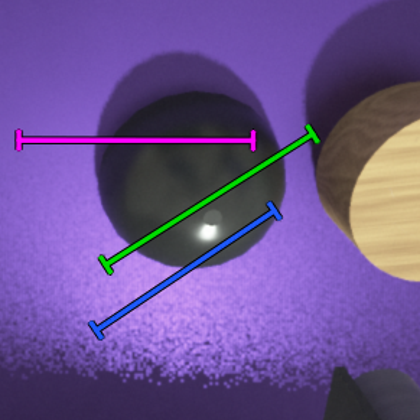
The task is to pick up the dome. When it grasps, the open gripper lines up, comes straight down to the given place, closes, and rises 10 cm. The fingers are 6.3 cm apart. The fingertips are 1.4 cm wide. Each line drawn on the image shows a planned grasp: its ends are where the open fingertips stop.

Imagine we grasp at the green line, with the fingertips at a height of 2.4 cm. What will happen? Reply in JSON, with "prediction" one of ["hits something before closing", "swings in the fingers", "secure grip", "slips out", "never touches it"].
{"prediction": "slips out"}
